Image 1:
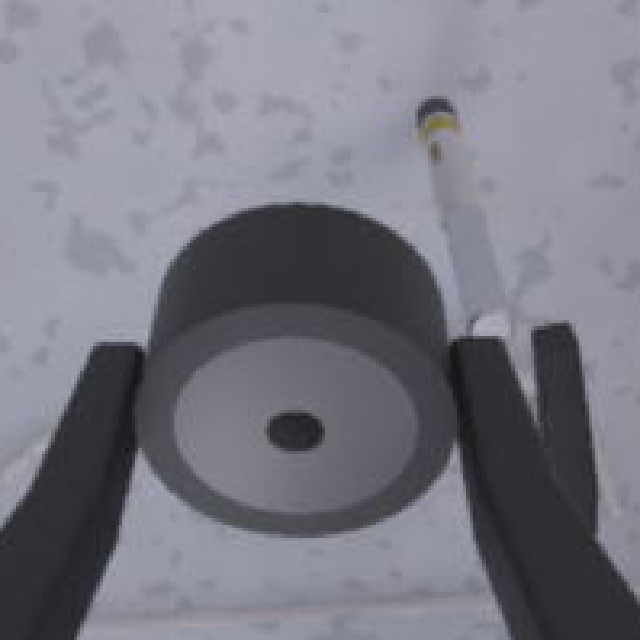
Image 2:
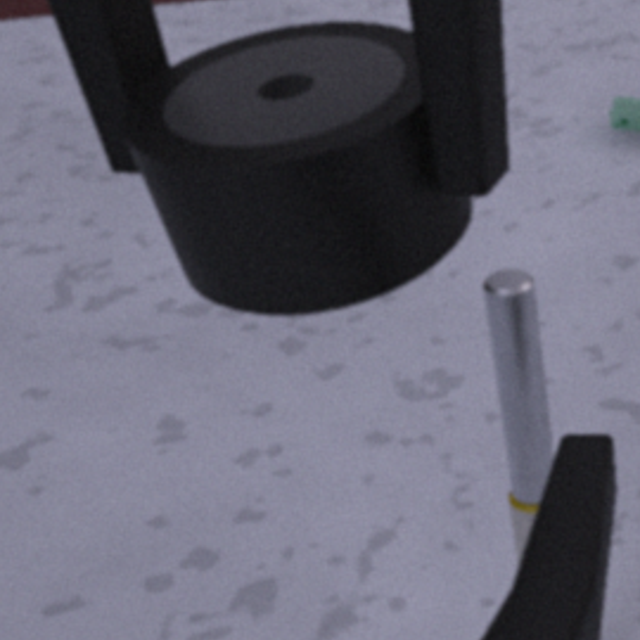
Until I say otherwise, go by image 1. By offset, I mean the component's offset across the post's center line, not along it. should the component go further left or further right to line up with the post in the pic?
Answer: further right
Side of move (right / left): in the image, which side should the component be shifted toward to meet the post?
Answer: Right
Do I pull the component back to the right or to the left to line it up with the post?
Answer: right
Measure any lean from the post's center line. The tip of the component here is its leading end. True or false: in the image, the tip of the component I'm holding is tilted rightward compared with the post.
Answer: True
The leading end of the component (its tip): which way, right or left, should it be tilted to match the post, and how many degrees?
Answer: Left, 2°
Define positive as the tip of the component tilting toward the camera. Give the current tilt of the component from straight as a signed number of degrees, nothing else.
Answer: 7
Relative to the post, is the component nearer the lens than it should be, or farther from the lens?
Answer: Nearer
